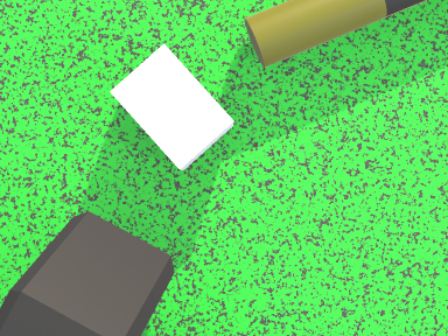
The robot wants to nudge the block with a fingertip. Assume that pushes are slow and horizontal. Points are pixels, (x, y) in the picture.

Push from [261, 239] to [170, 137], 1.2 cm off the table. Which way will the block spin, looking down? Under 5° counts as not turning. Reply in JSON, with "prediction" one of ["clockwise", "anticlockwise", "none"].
{"prediction": "clockwise"}
